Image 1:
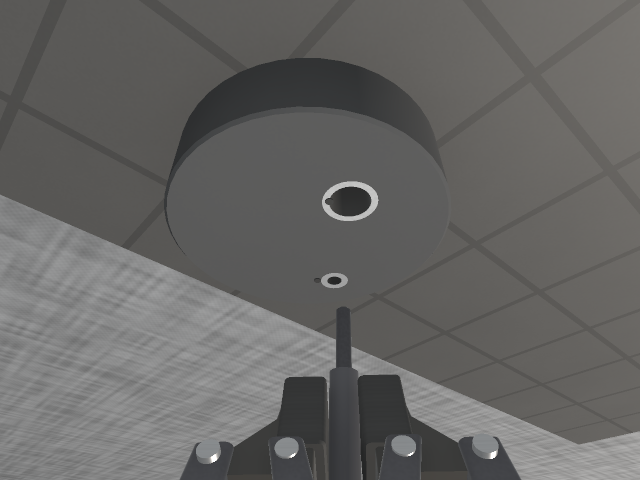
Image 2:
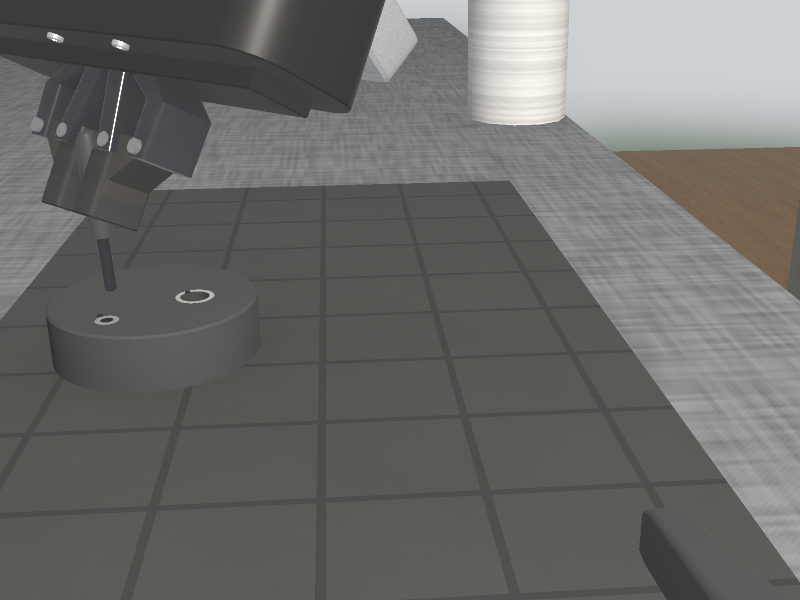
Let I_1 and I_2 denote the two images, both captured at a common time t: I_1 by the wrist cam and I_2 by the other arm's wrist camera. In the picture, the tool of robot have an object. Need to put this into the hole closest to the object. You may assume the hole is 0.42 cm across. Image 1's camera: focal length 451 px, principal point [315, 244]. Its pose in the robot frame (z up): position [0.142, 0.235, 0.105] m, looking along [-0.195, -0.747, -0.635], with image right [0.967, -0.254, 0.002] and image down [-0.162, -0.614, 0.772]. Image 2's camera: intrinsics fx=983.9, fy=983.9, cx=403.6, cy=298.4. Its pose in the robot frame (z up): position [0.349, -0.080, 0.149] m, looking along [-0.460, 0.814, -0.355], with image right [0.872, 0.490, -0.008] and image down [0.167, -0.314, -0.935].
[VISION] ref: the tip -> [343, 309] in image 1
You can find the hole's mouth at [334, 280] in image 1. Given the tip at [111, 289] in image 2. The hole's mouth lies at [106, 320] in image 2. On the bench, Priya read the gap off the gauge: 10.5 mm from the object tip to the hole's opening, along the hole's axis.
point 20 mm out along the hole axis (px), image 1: [336, 343]
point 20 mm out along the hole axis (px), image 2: [99, 261]
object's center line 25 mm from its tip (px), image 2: [98, 214]
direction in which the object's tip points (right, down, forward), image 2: [0.05, 0.93, 0.35]
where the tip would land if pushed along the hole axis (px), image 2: [114, 320]
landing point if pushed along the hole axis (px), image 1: [341, 277]
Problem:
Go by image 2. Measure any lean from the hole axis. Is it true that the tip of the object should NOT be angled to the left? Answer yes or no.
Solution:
no
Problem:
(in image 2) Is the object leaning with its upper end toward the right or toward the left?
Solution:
Its upper end is leaning toward the left.
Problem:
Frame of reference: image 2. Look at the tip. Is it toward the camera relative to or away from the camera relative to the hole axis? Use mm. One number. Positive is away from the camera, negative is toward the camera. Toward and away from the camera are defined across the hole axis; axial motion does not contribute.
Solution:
-1
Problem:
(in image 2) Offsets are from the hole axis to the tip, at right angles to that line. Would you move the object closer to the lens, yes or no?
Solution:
No
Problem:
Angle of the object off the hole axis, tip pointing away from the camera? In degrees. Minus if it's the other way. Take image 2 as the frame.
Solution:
-1
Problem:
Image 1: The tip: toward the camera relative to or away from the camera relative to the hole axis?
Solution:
toward
